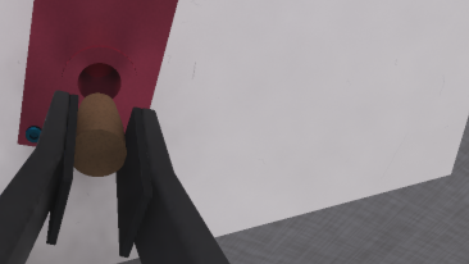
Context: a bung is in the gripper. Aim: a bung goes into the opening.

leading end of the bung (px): (97,109)
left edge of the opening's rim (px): (77,84)
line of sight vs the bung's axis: 30°
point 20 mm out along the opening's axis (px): (100,111)
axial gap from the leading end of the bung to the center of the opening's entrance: 21.0 mm
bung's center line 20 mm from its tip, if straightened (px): (98,145)
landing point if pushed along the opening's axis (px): (97,79)
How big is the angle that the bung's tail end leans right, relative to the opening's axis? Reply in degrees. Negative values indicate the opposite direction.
-1
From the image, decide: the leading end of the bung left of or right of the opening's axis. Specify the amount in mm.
left, 0.7 mm
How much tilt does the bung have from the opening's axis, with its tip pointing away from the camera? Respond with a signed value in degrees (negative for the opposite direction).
-4
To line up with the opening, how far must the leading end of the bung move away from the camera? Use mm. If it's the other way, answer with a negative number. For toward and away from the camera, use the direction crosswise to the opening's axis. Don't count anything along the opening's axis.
1.3
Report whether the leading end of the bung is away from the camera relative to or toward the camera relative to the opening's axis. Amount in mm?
toward, 1.3 mm
